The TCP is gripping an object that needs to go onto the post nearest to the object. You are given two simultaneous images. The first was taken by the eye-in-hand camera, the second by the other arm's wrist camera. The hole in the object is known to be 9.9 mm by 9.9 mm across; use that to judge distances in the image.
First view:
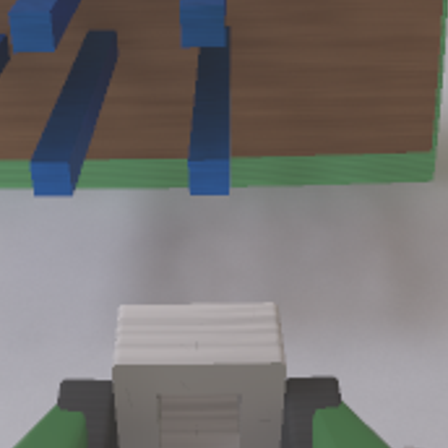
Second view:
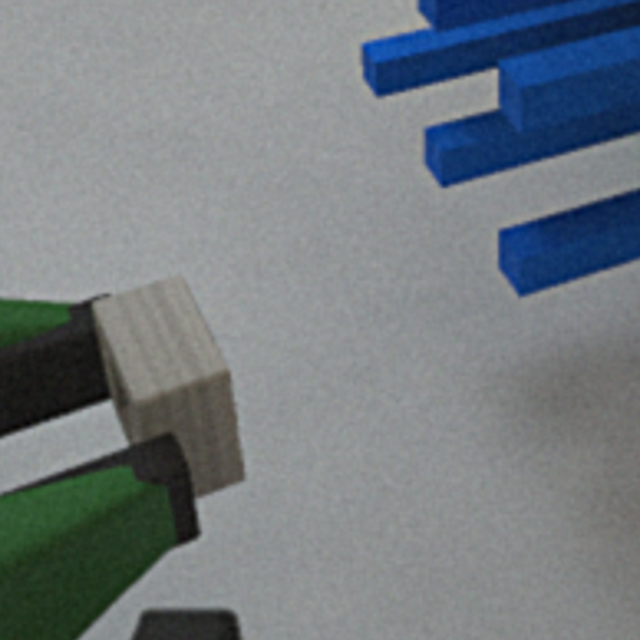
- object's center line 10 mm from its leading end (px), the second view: (134, 404)
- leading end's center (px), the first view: (199, 360)
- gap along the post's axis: 41.2 mm
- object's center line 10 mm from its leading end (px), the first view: (199, 416)
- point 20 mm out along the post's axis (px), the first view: (205, 246)
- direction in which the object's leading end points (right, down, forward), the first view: [0.02, -0.41, 0.91]
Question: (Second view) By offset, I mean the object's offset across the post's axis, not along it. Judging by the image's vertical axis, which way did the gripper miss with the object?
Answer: Down
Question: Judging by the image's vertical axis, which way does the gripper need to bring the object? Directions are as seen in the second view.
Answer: Up
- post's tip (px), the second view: (509, 263)
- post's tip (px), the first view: (209, 178)
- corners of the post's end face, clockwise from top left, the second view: (498, 230), (520, 259), (520, 298), (498, 268)
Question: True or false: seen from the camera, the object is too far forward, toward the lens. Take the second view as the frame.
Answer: False
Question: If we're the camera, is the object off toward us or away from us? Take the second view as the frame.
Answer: away from us
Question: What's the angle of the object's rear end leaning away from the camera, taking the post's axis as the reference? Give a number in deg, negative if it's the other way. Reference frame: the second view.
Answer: -2
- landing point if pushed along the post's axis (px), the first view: (208, 195)
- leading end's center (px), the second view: (213, 376)
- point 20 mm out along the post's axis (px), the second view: (370, 307)
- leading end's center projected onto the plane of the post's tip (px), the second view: (508, 282)
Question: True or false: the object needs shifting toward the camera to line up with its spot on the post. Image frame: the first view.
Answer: True
